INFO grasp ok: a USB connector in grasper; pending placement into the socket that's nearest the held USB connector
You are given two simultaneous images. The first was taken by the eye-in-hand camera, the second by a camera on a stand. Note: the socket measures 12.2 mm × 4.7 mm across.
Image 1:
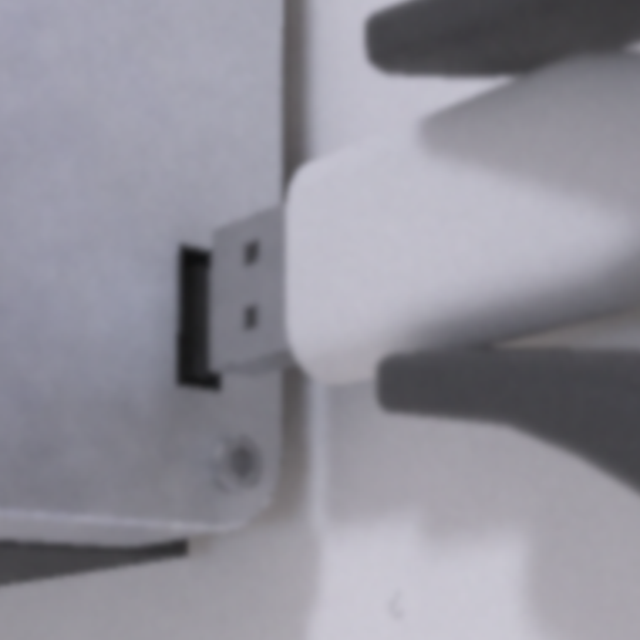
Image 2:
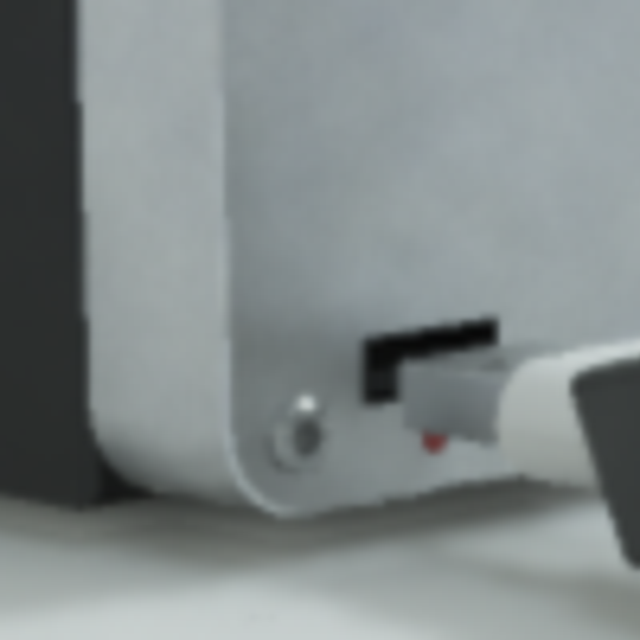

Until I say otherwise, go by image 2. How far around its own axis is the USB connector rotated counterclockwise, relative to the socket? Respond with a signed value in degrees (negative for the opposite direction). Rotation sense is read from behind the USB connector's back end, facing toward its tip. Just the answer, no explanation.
0
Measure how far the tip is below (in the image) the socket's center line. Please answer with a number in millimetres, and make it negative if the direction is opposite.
+1.1
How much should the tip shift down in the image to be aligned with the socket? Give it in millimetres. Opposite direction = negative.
-1.1
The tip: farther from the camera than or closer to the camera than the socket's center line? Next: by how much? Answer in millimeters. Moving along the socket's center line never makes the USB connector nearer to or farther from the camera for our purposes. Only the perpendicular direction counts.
Farther, 1.2 mm
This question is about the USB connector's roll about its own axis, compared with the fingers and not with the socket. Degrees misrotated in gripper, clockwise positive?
+11°
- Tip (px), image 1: x=231, y=303
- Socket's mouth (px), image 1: x=200, y=317
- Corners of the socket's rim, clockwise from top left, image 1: x=177, y=242, x=224, y=252, x=222, y=392, x=174, y=386
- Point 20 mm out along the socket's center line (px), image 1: x=356, y=266
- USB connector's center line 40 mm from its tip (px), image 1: x=595, y=182
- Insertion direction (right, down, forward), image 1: [-0.70, 0.21, 0.68]
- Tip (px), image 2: x=467, y=383
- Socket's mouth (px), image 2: x=431, y=361
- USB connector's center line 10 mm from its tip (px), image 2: x=572, y=402
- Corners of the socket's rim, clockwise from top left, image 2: x=360, y=337, x=499, y=315, x=500, y=384, x=361, y=408
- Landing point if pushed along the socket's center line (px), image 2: x=441, y=379
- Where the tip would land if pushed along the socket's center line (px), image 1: x=213, y=309
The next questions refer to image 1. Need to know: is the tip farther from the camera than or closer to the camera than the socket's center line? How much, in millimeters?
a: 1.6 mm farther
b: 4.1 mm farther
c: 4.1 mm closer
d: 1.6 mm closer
a
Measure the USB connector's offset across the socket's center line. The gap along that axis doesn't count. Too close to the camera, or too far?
Too far.
